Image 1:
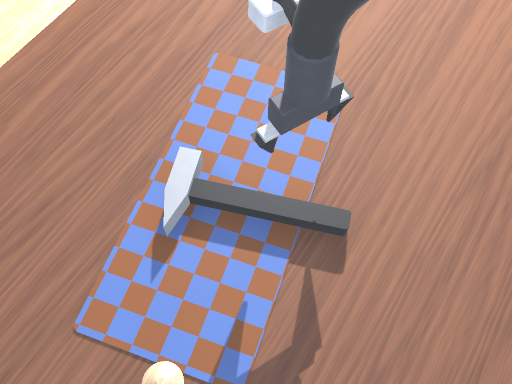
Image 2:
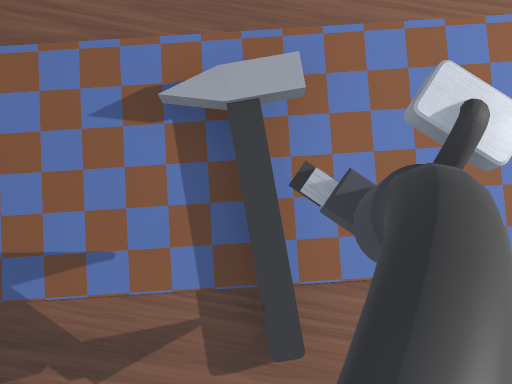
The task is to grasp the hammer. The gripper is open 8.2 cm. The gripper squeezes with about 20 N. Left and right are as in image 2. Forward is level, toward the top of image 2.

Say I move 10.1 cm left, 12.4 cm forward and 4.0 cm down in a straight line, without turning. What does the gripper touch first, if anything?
Nothing
